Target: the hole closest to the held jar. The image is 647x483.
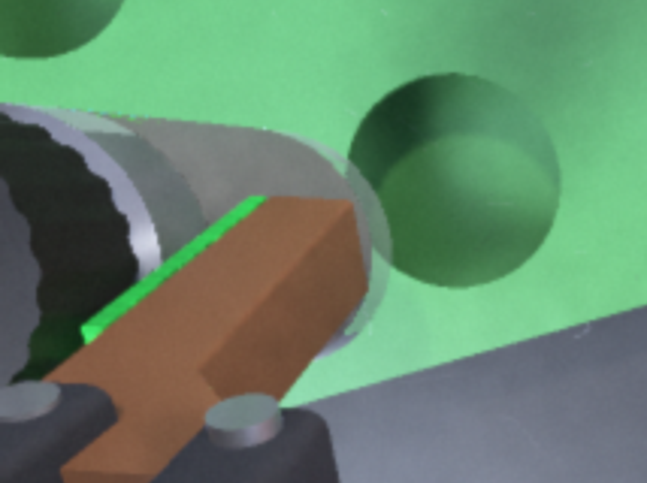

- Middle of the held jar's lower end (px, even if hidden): [280, 248]
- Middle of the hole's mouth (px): [453, 181]
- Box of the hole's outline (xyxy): [345, 73, 560, 287]
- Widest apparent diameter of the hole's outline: 219 px
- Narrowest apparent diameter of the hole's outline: 209 px
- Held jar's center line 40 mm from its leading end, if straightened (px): [60, 267]
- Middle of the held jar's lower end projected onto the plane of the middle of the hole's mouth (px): [385, 240]
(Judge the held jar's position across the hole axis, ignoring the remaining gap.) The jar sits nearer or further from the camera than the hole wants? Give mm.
Further, 11 mm.
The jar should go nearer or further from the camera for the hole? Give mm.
Nearer, 11 mm.
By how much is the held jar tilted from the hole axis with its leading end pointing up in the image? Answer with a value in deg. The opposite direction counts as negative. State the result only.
0
